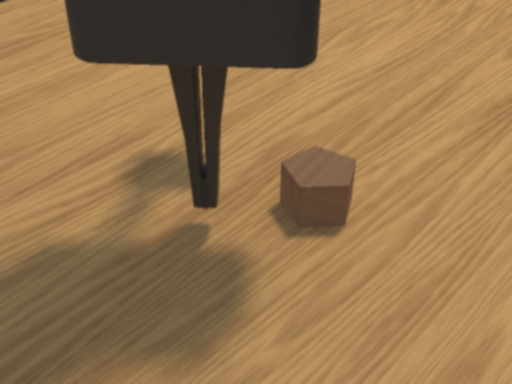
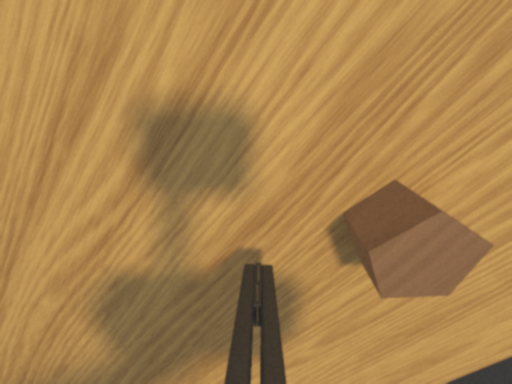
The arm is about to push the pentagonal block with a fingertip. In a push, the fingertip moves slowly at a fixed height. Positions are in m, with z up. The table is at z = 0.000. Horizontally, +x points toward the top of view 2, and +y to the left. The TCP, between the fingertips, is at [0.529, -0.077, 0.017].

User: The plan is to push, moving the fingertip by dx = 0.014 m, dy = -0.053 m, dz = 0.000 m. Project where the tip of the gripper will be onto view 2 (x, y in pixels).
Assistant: [374, 252]

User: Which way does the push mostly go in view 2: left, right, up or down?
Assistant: right

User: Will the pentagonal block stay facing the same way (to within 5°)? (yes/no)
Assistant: yes

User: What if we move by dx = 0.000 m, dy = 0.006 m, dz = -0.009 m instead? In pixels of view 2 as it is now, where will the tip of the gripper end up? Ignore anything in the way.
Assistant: [246, 258]

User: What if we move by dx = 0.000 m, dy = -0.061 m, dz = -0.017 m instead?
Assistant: [368, 252]

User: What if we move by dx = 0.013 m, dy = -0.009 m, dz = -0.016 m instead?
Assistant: [275, 232]

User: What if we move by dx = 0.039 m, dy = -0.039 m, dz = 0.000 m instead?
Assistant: [353, 204]
